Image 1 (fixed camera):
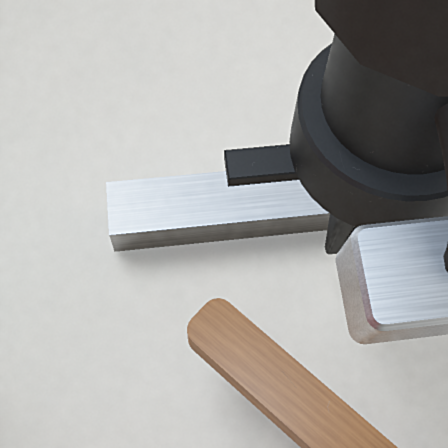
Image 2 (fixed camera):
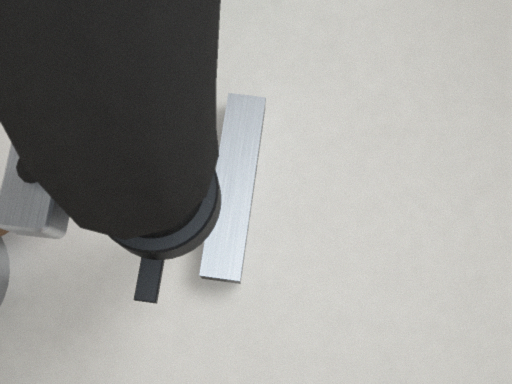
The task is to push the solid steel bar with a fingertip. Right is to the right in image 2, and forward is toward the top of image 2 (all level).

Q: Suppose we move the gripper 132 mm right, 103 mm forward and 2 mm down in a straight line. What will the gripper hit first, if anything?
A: The solid steel bar
